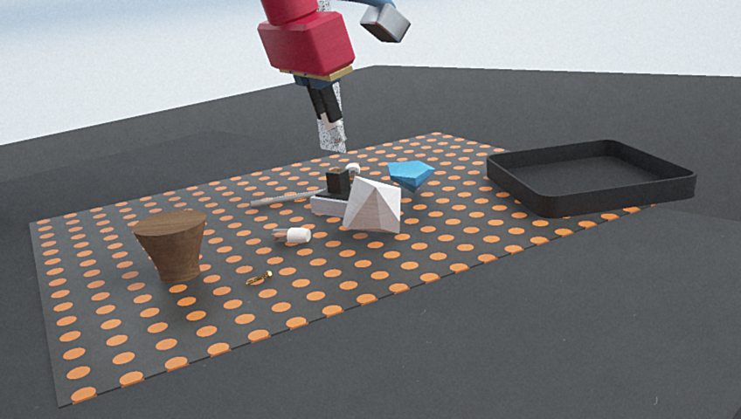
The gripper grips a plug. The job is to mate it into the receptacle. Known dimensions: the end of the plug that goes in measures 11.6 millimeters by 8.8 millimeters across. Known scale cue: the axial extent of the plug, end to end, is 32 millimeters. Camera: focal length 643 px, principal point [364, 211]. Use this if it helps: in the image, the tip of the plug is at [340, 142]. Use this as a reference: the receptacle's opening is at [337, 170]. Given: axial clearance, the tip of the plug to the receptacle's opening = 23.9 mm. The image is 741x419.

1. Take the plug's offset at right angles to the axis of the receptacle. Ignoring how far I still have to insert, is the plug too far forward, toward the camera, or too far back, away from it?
It's too far back.

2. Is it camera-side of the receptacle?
No.

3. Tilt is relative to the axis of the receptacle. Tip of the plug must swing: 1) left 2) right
1

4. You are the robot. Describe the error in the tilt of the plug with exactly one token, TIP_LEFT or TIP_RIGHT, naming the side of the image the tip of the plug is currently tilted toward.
TIP_RIGHT

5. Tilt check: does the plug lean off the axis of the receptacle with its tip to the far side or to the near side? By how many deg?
Near side, 16°

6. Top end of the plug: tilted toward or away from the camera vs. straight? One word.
away

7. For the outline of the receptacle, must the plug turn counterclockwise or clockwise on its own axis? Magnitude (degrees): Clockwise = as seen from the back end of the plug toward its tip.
Can't tell exactly from this view: probably between 11° clockwise and 28° counterclockwise. I'd look again from closer, or from another side.
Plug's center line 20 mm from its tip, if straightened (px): [338, 121]
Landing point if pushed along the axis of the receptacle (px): [343, 165]
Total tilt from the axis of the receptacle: 25°
